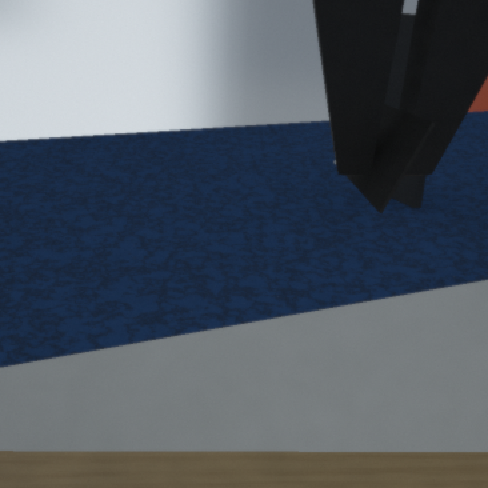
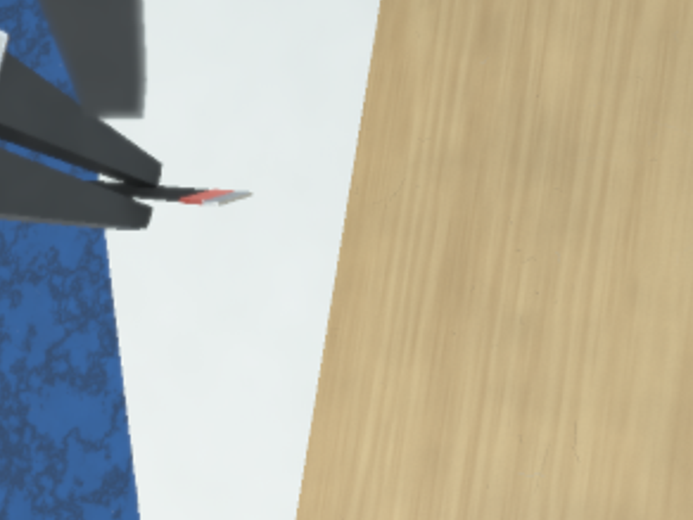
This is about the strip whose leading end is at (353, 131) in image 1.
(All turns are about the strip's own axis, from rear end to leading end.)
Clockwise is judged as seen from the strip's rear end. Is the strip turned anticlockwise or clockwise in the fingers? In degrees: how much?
Clockwise, 27°
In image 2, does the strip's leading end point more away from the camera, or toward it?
Toward
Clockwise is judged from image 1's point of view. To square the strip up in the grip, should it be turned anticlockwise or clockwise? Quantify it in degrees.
Anticlockwise, 27°
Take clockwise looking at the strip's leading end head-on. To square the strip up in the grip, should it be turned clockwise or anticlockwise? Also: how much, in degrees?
Clockwise, 27°
